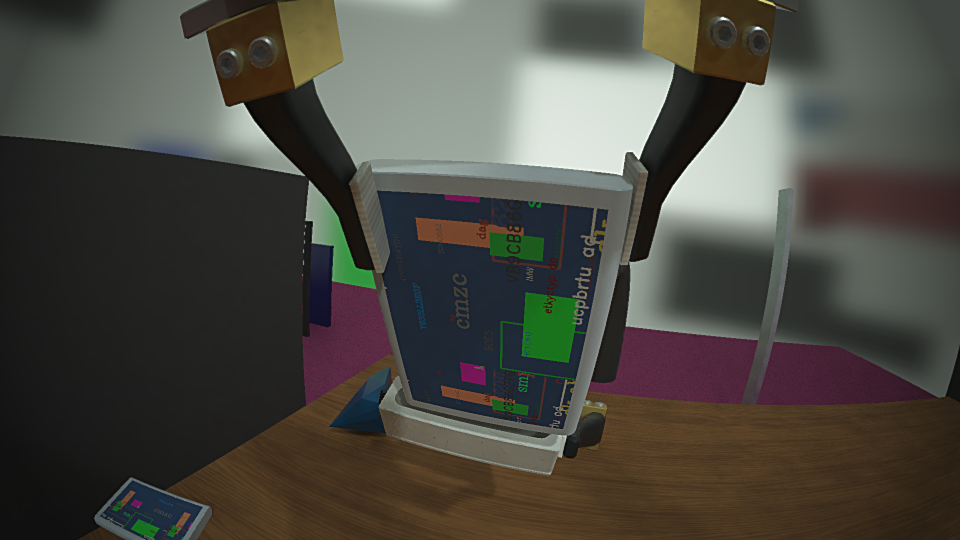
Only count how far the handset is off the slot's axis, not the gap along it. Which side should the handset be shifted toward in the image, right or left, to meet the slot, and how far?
Left, 7.4 mm
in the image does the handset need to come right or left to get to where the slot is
left
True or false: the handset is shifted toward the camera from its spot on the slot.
True
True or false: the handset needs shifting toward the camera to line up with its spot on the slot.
False
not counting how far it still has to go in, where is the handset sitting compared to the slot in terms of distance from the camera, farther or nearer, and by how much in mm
nearer, 8.4 mm
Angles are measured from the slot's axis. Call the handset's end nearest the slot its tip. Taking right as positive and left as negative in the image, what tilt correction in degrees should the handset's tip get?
-3.0°
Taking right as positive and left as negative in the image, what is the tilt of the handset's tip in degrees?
3.0°
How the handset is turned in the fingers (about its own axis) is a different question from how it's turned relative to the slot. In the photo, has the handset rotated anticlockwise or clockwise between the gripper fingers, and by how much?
It has rotated 13.3° clockwise between the fingers.
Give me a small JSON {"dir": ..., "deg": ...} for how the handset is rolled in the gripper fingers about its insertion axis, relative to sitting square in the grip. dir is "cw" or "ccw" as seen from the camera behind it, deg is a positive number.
{"dir": "cw", "deg": 13.3}
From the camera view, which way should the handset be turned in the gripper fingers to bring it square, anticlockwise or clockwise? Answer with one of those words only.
anticlockwise
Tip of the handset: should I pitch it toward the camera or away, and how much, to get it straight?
Toward, 3.4°
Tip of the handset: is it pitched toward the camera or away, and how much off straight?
Away, 3.4°
